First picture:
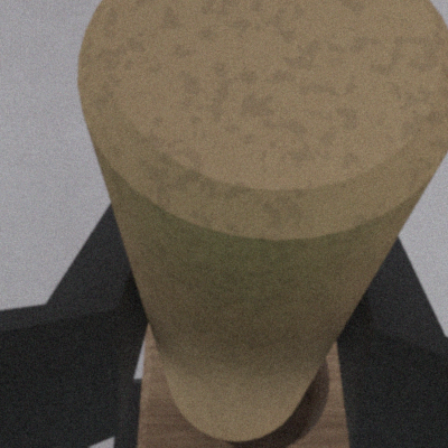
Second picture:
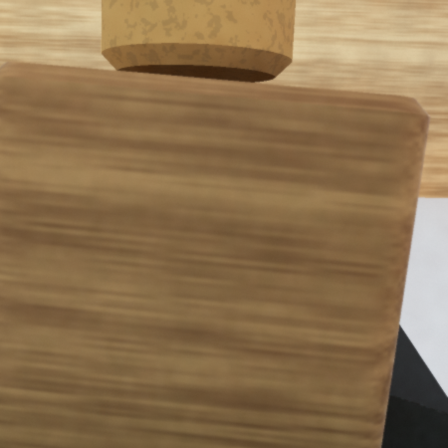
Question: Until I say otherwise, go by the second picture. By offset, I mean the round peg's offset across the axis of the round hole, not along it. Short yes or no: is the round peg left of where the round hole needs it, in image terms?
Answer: Yes
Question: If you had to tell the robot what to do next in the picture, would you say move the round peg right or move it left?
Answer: I'd say move it right.
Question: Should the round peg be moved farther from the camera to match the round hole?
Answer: No
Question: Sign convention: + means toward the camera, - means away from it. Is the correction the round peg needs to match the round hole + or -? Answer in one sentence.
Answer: The correction is +.
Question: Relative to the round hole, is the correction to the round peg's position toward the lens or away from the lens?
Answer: Toward the lens
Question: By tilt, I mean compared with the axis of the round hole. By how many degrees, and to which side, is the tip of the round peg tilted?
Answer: 3° to the right
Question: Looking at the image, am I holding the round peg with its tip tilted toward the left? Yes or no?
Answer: No
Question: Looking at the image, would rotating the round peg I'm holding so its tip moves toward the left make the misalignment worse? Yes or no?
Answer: No
